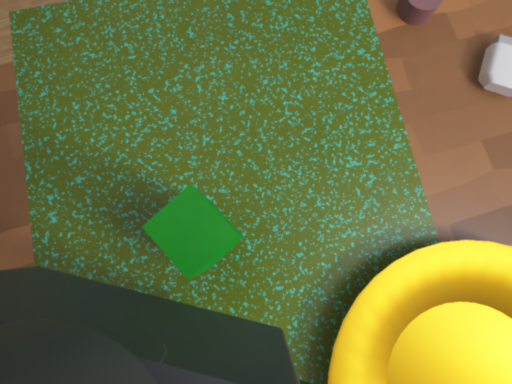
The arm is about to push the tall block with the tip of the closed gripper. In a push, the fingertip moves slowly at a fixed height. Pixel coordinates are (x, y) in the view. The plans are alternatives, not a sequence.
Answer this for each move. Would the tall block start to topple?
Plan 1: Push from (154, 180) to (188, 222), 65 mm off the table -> Yes
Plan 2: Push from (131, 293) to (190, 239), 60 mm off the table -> Yes
